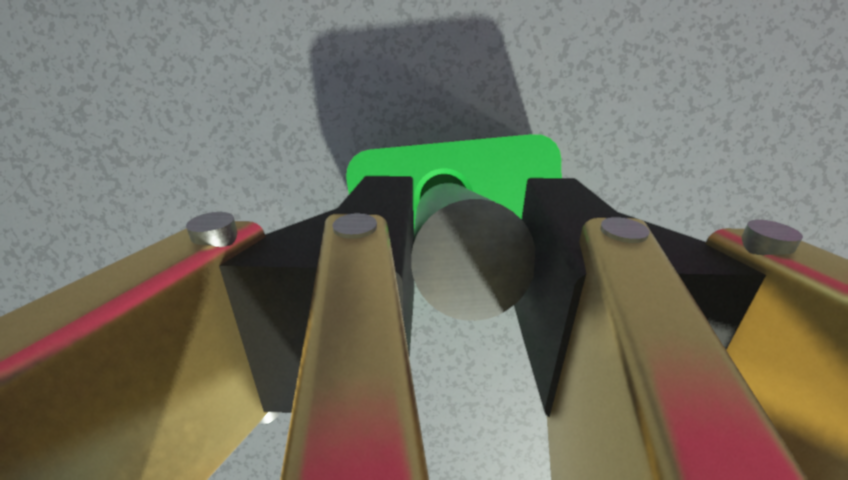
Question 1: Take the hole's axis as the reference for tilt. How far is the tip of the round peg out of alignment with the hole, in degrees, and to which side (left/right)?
2 degrees, left

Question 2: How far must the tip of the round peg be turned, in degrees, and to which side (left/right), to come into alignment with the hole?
2 degrees, right

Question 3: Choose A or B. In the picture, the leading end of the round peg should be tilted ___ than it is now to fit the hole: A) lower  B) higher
B

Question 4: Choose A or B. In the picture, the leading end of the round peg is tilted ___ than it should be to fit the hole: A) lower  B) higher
A

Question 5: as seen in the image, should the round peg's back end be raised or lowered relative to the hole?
it should be lowered.
